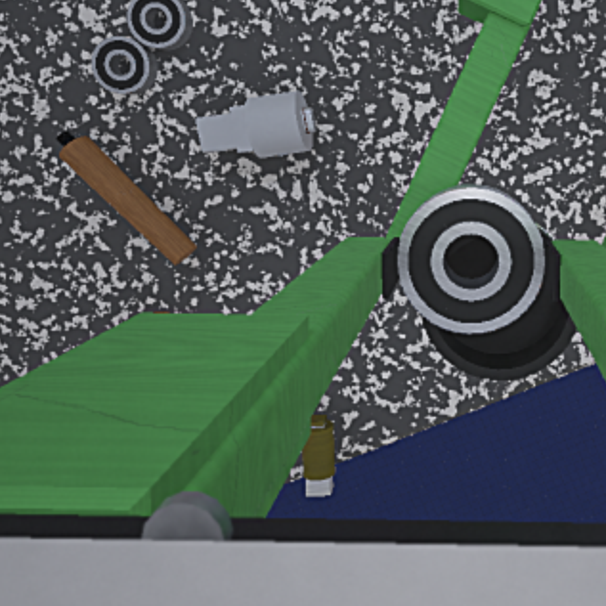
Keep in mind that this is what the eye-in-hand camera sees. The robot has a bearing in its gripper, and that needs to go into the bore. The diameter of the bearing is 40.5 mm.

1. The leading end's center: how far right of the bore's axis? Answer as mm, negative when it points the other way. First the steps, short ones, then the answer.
Leading end at [471, 253], bore at [500, 302]
Gap along the axis ≈ 1.0 mm
Pushed straight in, it lands at [471, 252]
Its miss has a component of 29.5 px left
Scale that way ≈ 3.38 px/mm
Offset = 29.5 / 3.38 = 8.7 mm
Answer: -8.7
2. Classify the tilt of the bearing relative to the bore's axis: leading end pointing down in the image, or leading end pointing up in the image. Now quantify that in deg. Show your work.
Leading end at [471, 253]
10 mm back along its center line: [471, 259]
If it were straight, that would be at [471, 260]
The difference has a component of 0.2 px up in the image
At about 3.57 px/mm, that's 0.2 / 3.57 = 0.1 mm
Its back end leans asin(0.1 / 10) = 1° that way, so its leading end points down in the image
Answer: down, 1 degree
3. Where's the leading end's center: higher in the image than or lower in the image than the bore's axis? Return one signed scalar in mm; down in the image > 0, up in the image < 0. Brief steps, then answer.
Leading end at [471, 253], bore at [500, 302]
Gap along the axis ≈ 1.0 mm
Pushed straight in, it lands at [471, 252]
Its miss has a component of 50.3 px up in the image
Scale that way ≈ 3.31 px/mm
Offset = 50.3 / 3.31 = 15.2 mm
Answer: -15.2
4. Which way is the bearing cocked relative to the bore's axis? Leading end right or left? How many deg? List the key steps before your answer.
Leading end at [471, 253]
10 mm back along its center line: [471, 259]
If it were straight, that would be at [471, 260]
The difference has a component of 0.0 px left
At about 3.63 px/mm, that's 0.0 / 3.63 = 0.0 mm
Its back end leans asin(0.0 / 10) = 0° that way
Answer: 0 degrees
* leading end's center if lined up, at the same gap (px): [500, 303]
